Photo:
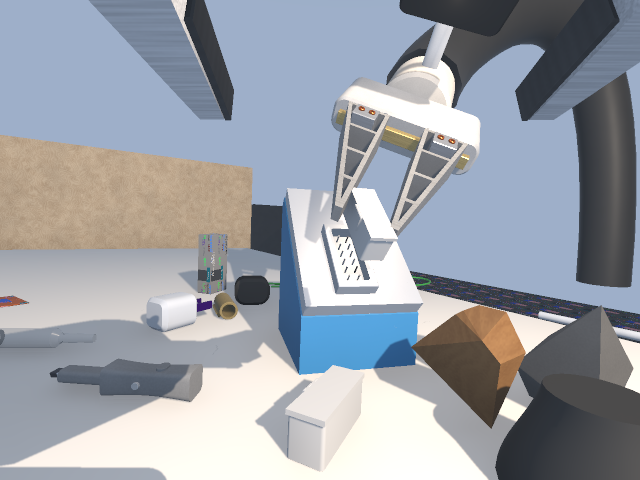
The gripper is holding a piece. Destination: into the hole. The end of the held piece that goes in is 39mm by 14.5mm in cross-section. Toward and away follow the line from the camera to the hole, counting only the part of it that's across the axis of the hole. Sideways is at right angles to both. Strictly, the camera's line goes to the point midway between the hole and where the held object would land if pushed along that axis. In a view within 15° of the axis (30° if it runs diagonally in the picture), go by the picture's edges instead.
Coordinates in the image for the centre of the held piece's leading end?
(361, 235)

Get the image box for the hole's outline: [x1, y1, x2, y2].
[330, 228, 370, 280]

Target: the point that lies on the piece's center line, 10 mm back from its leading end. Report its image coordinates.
(367, 222)

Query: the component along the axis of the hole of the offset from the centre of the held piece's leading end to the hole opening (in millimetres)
11.5

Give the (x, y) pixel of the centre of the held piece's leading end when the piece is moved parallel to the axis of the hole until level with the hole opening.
(356, 248)

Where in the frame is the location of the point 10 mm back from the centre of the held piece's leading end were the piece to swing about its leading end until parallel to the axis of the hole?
(367, 222)

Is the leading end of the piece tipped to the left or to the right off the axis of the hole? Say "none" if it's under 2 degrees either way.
none

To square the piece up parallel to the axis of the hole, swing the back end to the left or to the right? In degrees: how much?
1 degree left

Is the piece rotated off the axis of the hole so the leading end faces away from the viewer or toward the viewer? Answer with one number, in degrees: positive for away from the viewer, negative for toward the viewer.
-2

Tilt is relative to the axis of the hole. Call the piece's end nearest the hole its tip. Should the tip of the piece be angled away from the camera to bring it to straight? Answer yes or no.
yes

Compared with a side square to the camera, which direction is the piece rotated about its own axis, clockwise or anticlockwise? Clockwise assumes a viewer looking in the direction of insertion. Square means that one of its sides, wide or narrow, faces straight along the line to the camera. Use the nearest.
anticlockwise

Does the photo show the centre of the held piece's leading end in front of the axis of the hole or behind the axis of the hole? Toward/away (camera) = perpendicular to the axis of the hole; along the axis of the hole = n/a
behind

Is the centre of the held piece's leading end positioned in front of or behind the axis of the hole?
behind

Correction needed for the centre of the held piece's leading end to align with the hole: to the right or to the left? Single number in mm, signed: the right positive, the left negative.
-2.5

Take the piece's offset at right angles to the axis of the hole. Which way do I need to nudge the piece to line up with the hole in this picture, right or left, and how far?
Left, 2.5 mm

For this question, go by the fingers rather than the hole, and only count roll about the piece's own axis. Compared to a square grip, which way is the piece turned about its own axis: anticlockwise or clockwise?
anticlockwise
